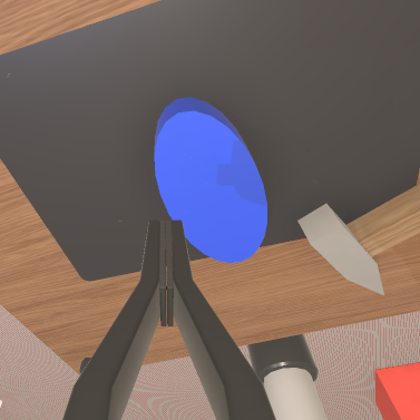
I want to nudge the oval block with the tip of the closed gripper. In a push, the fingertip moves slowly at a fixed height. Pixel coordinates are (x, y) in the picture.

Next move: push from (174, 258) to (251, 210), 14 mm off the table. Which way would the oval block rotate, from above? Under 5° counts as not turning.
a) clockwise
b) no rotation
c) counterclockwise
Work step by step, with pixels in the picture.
In the picture, it goes mostly right.
The center of mass is at (212, 189).
The push's line passes below the center of mass.
Pushing right, below the center of mass, turns it counterclockwise.
Answer: c
